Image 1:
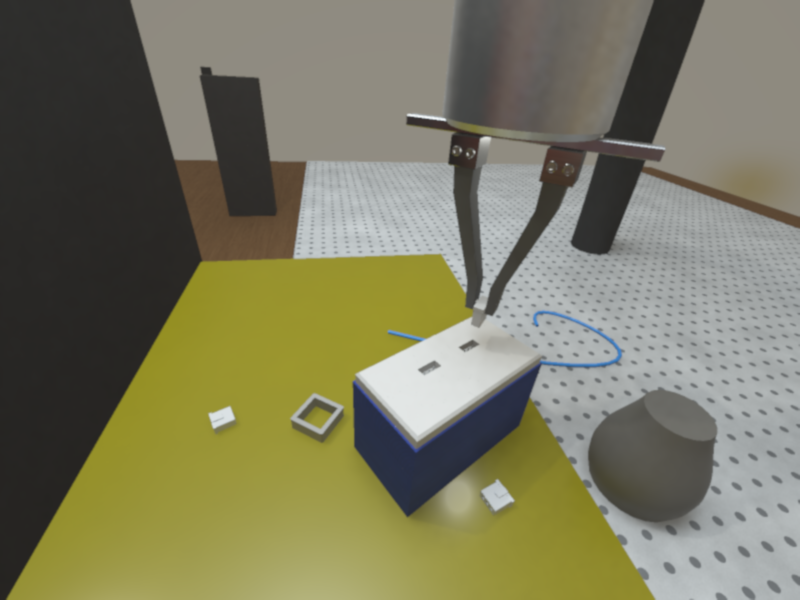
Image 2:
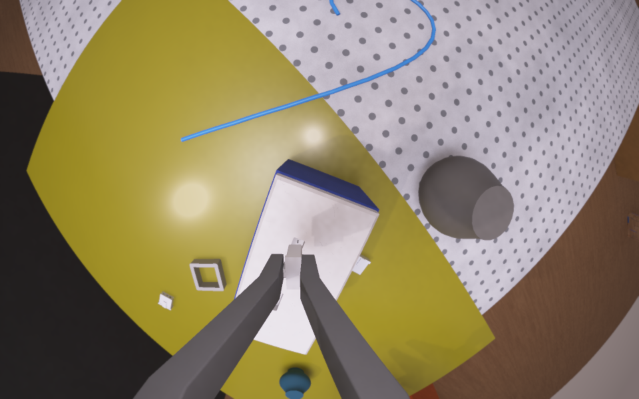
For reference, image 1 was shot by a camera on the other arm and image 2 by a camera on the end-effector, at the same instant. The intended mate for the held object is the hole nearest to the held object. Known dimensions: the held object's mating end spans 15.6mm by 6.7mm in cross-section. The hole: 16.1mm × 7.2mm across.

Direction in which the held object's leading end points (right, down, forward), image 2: [-0.02, -0.24, 0.97]
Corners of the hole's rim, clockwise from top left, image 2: [293, 237], [305, 241], [296, 263], [284, 260]
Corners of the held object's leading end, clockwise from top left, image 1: [477, 314], [486, 317], [479, 328], [470, 325]
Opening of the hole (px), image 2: [294, 250]
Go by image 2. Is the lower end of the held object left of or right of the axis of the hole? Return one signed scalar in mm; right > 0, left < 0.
+1
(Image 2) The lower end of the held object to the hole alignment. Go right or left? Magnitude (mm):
1 mm left
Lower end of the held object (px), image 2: [295, 258]
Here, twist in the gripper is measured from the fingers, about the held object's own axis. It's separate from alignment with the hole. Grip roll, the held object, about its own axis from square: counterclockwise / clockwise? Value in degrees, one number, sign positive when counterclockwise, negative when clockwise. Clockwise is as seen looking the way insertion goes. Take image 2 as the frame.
+0.6
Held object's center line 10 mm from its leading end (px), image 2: [294, 267]
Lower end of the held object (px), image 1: [478, 321]
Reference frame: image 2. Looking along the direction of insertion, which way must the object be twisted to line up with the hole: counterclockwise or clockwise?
clockwise
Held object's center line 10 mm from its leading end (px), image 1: [481, 309]
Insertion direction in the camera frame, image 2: [-0.02, -0.24, 0.97]
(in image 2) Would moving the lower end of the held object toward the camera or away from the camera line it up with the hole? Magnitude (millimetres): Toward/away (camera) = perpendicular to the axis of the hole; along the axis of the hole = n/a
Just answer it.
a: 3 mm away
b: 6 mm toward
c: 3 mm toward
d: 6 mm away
d
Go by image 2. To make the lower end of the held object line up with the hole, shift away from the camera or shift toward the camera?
Away
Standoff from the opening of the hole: 20 mm
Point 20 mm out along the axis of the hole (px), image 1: [473, 324]
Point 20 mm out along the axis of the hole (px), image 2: [292, 267]
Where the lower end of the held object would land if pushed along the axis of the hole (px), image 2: [297, 242]
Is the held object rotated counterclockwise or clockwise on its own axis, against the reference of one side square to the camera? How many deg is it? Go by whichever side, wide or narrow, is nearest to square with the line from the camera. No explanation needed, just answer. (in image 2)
8.7° counterclockwise
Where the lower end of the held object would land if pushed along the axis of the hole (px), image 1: [473, 342]
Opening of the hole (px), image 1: [469, 345]
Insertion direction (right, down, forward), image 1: [-0.05, 0.83, 0.55]
